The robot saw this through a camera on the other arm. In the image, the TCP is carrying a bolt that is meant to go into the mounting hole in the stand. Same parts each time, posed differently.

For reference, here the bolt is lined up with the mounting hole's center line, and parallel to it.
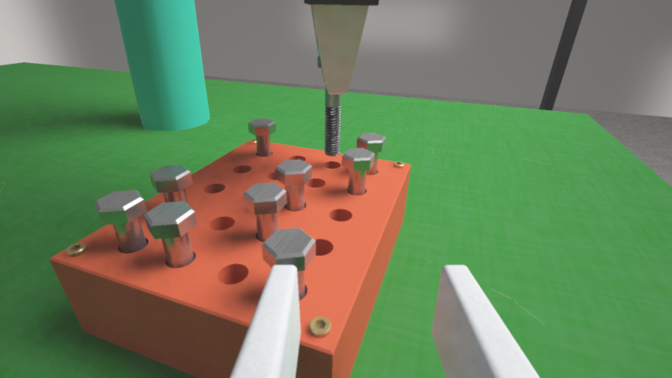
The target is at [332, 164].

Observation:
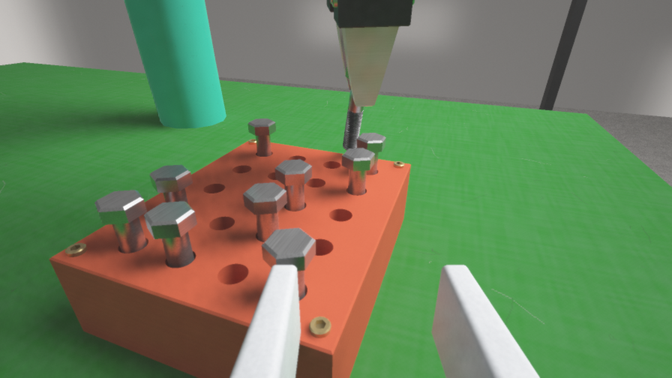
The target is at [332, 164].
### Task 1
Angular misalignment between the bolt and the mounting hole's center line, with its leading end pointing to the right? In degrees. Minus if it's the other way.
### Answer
-5
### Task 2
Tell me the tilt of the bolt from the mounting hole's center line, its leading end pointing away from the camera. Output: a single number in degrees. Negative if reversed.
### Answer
20
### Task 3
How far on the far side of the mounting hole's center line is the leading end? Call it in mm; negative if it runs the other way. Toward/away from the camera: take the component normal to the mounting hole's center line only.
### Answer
13.1
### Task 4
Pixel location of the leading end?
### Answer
[349, 146]
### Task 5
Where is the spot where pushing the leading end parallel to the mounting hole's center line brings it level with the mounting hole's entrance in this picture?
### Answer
[349, 155]

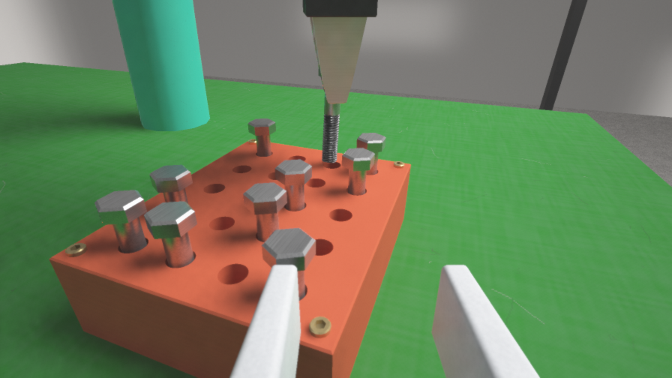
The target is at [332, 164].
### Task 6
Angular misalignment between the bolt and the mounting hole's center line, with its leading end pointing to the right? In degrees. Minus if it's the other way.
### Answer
-2
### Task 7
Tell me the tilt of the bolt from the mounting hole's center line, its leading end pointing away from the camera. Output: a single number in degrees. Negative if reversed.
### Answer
1
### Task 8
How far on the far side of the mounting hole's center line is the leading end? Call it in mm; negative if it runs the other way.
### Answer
0.1
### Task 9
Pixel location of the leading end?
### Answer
[329, 160]
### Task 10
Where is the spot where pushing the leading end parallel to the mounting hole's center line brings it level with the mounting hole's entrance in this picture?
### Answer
[329, 164]
